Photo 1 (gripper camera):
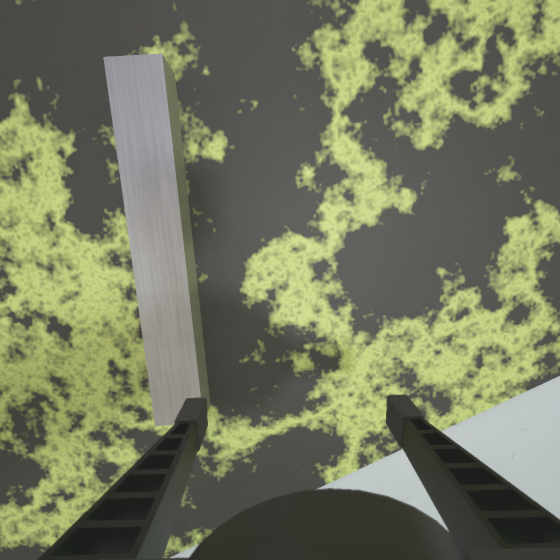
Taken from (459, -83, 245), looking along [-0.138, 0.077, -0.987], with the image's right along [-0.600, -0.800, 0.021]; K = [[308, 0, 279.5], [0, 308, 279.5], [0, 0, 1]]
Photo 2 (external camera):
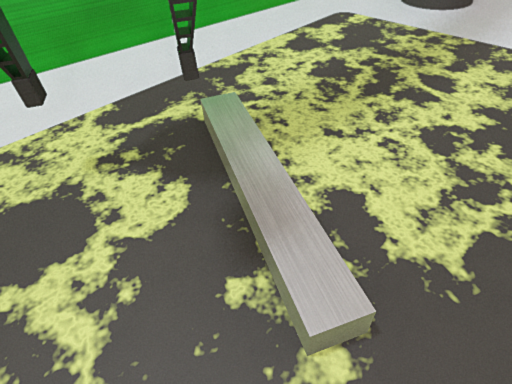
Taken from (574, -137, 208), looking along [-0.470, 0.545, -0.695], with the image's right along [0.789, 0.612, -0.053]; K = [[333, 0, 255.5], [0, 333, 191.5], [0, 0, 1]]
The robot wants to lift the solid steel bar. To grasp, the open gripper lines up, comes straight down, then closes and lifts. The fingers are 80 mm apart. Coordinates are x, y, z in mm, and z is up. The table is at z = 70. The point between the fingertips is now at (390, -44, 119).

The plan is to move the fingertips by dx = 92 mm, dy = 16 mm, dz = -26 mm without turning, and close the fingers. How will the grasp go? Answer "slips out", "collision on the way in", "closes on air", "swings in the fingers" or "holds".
closes on air

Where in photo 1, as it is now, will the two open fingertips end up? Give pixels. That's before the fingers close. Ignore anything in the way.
(75, 263) and (237, 262)

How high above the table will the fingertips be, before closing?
22 mm
